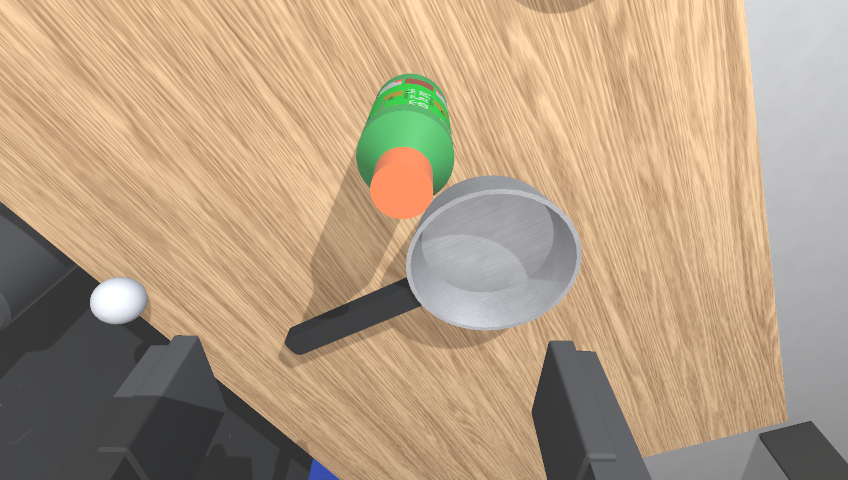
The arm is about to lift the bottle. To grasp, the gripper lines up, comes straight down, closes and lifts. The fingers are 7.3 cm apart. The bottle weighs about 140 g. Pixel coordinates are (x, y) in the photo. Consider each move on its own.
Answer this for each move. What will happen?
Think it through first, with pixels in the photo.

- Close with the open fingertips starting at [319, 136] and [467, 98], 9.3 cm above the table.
Way in: clear.
The fingers overlap it by 2.9 cm from their tips.
They meet a corner or a slope.
That's too steep for friction to hold.
Answer: It slips out of the fingers as they lift.

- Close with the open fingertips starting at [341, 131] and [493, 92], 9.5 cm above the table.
Way in: clear.
The fingers overlap it by 2.7 cm from their tips.
They meet a corner or a slope.
That's too steep for friction to hold.
Answer: It slips out of the fingers as they lift.

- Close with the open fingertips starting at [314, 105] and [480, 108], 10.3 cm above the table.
Way in: clear.
Between the pads: nothing. They close 0.7 cm to the side of it.
Answer: The fingers miss it, and close on air.

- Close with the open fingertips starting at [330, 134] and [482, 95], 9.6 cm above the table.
Way in: clear.
The fingers overlap it by 0.6 cm from their tips.
They meet a corner or a slope.
That's too steep for friction to hold.
Answer: It slips out of the fingers as they lift.

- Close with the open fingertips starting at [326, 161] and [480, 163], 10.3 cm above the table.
Way in: clear.
The fingers overlap it by 2.0 cm from their tips.
Width at the pads: 2.7 cm
Once gripped, the pads press on it head-on.
Weight: about 140 g
Center of mass: [407, 138], 0.5 cm horizontally from the middle of where it's gripped
The pads can hold that.
Answer: It's held firmly, and lifts cleanly.

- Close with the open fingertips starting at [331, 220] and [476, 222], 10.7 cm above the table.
Way in: clear.
The fingers overlap it by 1.5 cm from their tips.
They meet a corner or a slope.
That's too steep for friction to hold.
Answer: It slips out as the fingers close.
